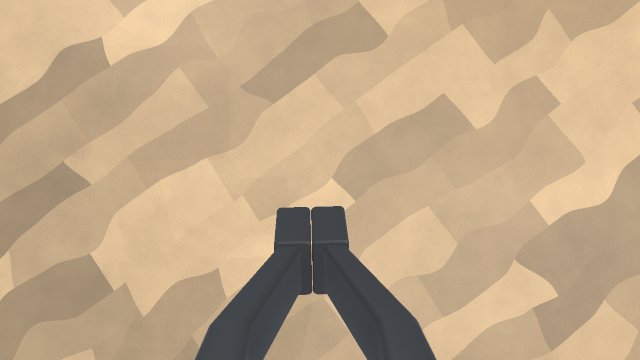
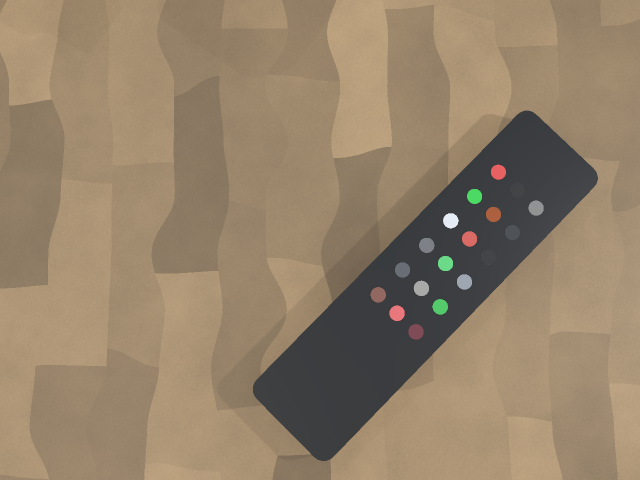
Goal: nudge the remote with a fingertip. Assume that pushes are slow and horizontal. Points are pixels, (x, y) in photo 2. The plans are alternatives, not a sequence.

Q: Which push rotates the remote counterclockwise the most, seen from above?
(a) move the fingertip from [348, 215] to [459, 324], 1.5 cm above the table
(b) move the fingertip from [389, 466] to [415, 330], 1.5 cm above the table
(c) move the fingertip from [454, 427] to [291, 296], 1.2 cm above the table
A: (a)

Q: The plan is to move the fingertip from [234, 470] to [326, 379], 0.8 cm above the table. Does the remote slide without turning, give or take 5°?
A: Yes

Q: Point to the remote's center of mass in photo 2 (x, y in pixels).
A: [424, 283]

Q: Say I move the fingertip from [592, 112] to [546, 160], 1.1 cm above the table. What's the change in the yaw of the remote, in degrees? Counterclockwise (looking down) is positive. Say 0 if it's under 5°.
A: 0
